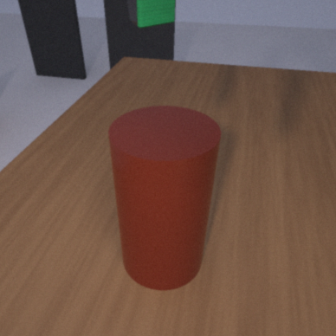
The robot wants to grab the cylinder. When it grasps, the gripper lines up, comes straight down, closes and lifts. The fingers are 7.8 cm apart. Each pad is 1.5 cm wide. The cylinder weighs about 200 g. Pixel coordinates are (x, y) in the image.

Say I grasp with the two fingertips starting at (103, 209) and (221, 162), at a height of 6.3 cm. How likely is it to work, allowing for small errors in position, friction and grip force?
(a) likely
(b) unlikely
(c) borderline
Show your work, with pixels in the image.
Way in: clear.
The fingers overlap it by 3.3 cm from their tips.
Width at the pads: 5.3 cm
Once gripped, the pads press on it head-on.
Weight: about 200 g
Center of mass: (163, 203), 0.1 cm horizontally from the middle of where it's gripped
The pads can hold that.
Answer: a
